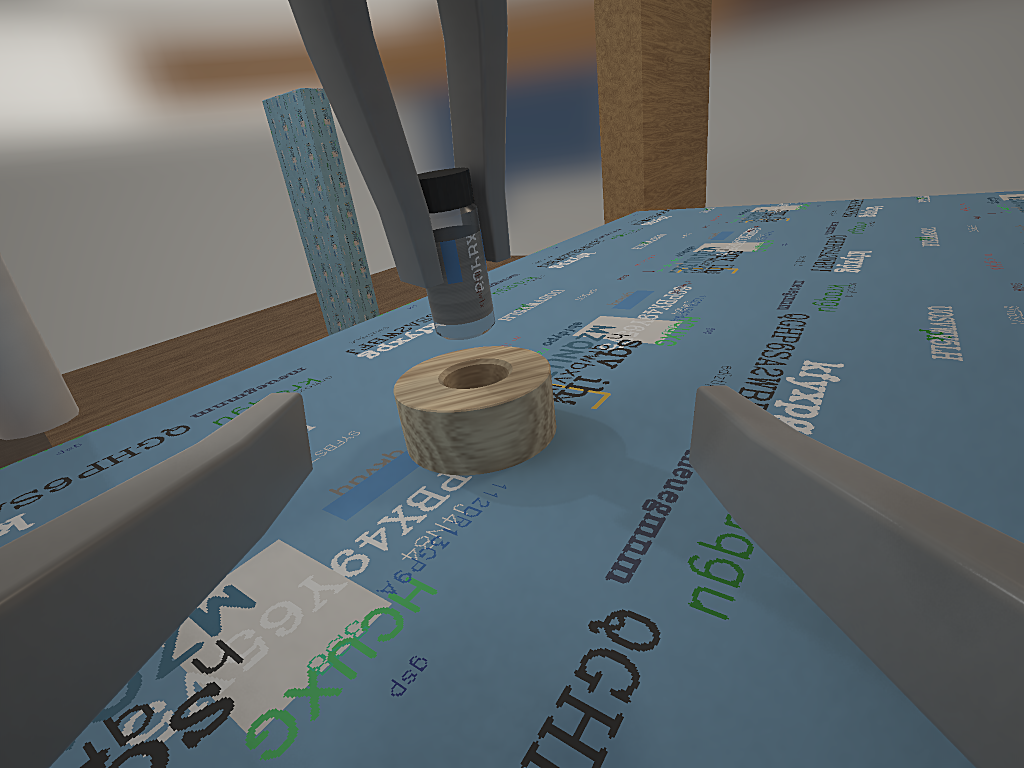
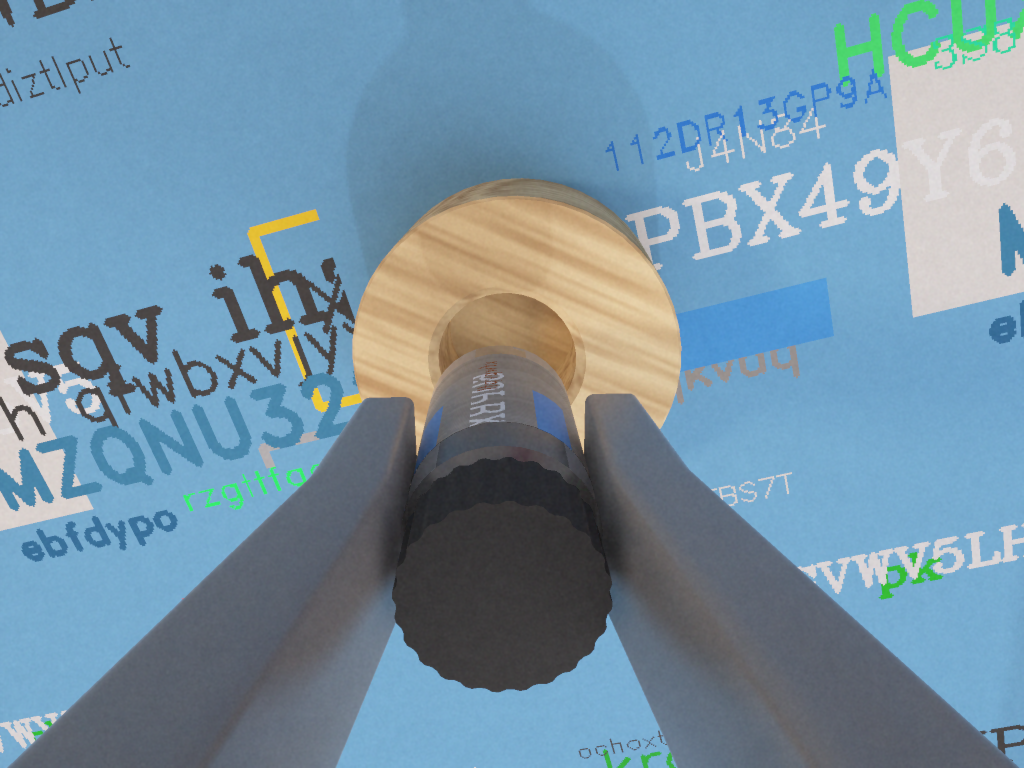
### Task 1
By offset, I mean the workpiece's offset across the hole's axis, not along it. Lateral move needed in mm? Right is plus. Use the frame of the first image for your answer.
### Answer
0.9 mm
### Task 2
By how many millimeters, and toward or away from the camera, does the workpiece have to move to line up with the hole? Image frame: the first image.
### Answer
2.0 mm toward the camera.
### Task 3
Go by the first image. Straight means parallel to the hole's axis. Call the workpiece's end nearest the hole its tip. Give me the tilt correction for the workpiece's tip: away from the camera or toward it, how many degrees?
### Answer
Toward the camera, 5°
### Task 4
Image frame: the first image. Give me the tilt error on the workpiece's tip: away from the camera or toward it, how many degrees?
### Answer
Away from the camera, 5°
